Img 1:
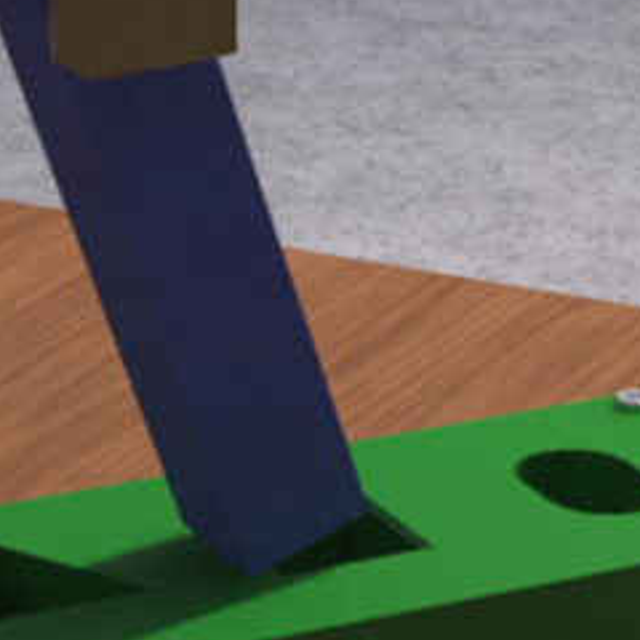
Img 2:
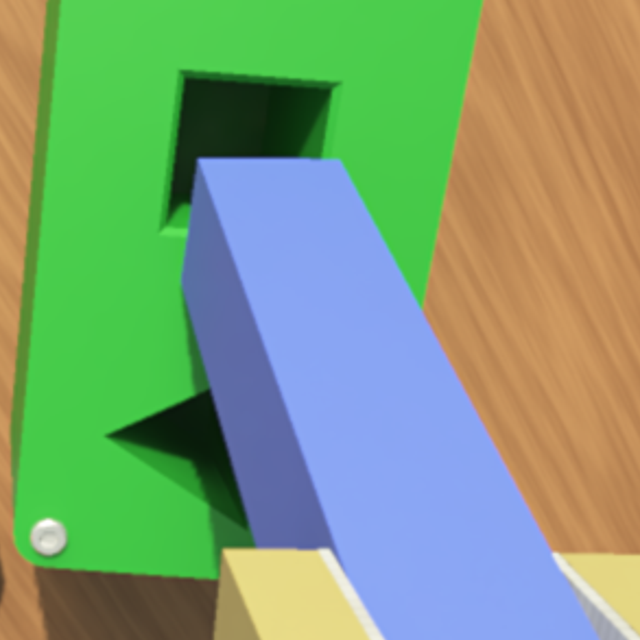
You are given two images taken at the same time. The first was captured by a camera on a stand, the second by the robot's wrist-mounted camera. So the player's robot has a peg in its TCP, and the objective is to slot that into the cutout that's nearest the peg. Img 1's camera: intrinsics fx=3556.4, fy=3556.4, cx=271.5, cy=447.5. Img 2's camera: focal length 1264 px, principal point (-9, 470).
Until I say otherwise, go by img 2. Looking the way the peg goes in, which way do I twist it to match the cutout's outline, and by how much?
Clockwise, 3.1°
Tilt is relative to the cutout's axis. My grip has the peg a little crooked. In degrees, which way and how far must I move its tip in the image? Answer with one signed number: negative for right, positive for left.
-2.3°
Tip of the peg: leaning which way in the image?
Left
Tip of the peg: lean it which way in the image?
Right
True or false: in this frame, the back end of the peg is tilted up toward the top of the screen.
False
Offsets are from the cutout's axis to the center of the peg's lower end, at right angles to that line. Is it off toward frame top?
No
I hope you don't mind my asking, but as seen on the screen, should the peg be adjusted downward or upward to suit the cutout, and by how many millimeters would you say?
Upward, 8 mm
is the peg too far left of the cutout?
no
